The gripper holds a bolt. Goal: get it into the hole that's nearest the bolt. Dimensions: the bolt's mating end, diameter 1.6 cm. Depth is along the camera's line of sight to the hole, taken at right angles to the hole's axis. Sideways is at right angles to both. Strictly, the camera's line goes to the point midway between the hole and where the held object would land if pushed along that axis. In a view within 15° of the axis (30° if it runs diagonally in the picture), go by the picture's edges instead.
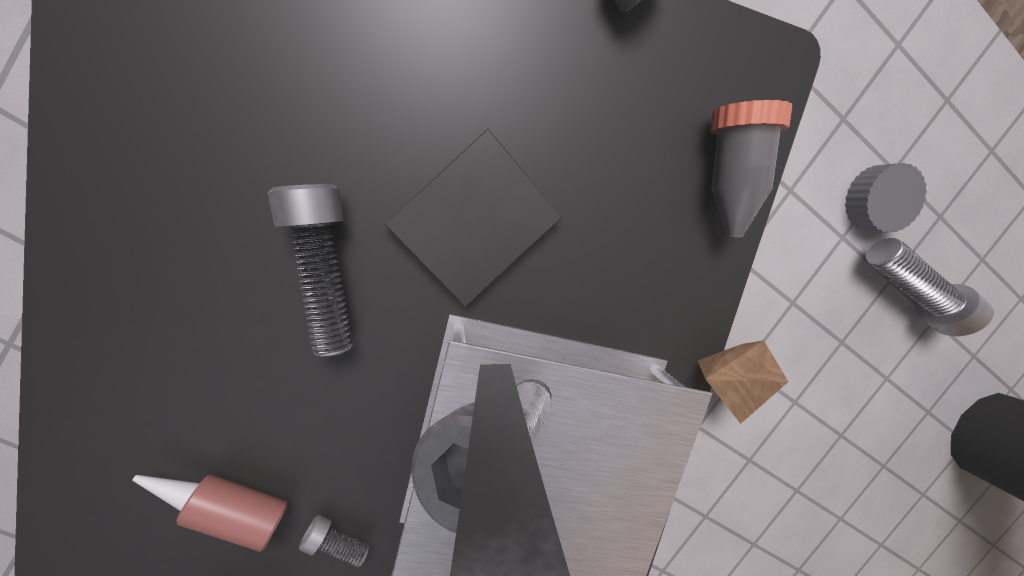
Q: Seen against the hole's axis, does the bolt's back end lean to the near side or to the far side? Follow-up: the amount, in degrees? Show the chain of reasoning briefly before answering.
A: Tip at x=531, y=402
50 mm back along its center line: x=487, y=449
If it were straight, that would be at x=569, y=498
The difference has a component of 62.8 px to the near side
At about 3.49 px/mm, that's 62.8 / 3.49 = 18.0 mm
Its back end leans asin(18.0 / 50) = 21° that way, so its tip points to the far side
Final answer: Near side, 21 degrees
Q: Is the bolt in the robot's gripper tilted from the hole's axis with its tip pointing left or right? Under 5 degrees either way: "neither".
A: Right
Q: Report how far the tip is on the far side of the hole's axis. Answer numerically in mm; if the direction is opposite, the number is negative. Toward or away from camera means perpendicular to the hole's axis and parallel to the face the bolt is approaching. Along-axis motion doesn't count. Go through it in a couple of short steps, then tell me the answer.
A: Tip at x=531, y=402, hole at x=530, y=399
Gap along the axis ≈ 10.0 mm
Pushed straight in, it lands at x=526, y=390
Its miss has a component of 9.6 px to the near side
Scale that way ≈ 2.32 px/mm
Offset = 9.6 / 2.32 = 4.1 mm
Final answer: -4.1
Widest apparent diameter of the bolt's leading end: 41 px
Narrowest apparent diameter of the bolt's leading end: 37 px
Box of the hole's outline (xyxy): [509, 379, 551, 419]
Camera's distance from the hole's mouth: 16.6 cm
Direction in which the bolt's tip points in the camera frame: [0.26, 0.04, 0.96]
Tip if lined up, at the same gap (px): x=535, y=412
